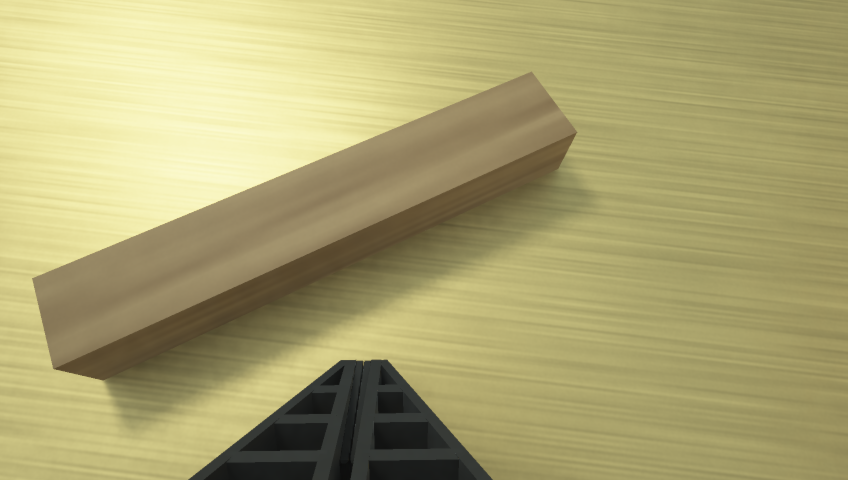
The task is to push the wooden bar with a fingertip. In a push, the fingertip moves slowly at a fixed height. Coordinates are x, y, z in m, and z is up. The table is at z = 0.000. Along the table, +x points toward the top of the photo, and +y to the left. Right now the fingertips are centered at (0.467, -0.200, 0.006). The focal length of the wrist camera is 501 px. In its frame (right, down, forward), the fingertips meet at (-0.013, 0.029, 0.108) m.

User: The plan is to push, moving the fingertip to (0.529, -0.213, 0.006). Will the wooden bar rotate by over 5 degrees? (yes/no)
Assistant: yes

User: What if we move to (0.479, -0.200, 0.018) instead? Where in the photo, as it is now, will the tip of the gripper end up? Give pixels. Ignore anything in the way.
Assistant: (362, 307)

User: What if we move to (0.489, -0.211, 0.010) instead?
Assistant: (417, 274)
